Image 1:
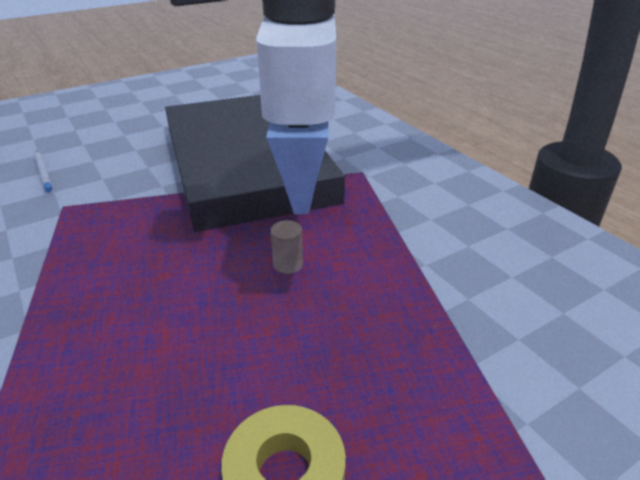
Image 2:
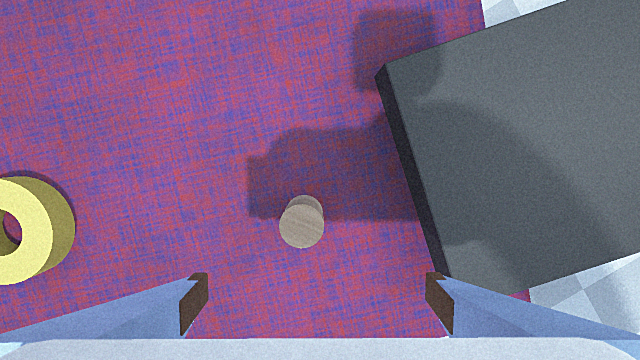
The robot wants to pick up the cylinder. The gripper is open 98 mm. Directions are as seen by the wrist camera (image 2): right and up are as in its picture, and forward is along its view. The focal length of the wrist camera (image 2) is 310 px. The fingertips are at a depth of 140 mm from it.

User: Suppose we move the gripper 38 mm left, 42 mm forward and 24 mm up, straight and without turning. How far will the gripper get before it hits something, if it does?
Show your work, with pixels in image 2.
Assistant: Path of the gripper's tip: [317, 286] to [252, 220]
Height above the table: 85 mm to 41 mm
Nothing is in the way.
Answer: All the way
